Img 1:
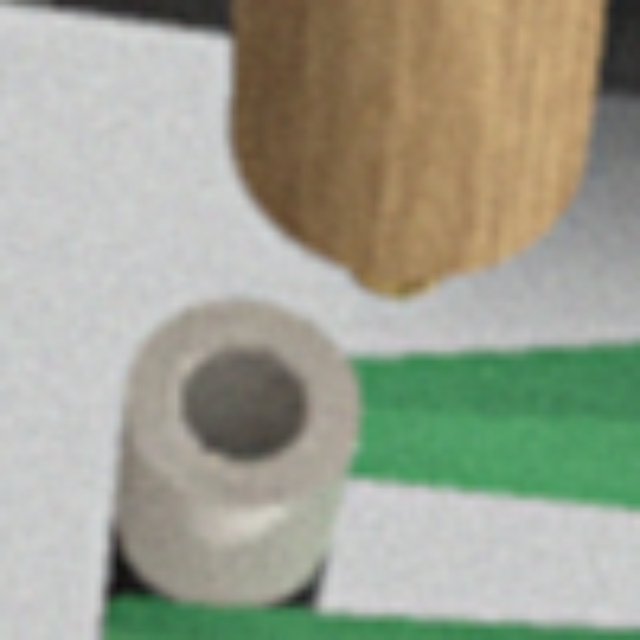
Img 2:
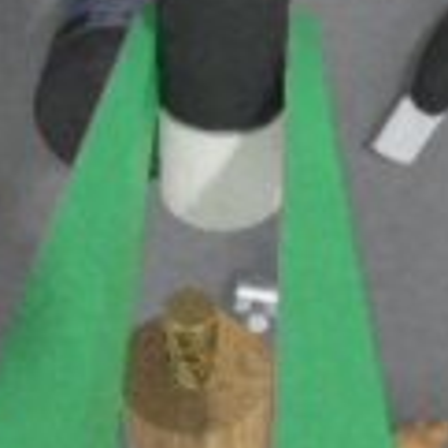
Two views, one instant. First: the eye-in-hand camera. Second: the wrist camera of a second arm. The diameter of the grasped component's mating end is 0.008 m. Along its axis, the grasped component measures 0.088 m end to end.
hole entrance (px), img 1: (242, 401)
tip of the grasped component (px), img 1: (396, 254)
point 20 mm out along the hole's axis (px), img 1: (266, 256)
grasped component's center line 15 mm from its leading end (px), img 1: (407, 130)
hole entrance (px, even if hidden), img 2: (222, 188)
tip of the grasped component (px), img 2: (190, 307)
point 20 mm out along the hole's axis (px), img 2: (224, 286)
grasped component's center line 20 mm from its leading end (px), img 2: (193, 386)
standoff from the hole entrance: 15.2 mm
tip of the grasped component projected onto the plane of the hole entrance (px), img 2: (186, 231)
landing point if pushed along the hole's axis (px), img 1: (372, 363)
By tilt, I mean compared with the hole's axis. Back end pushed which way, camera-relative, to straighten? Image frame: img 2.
Toward the camera.
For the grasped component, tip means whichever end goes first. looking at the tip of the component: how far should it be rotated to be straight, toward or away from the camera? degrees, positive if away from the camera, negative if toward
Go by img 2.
+4°
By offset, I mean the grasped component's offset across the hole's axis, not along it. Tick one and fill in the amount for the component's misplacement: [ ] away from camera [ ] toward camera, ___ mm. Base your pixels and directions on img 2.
Toward camera, 8.8 mm
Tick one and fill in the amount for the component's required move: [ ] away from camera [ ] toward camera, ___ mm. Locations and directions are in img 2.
Away from camera, 8.8 mm
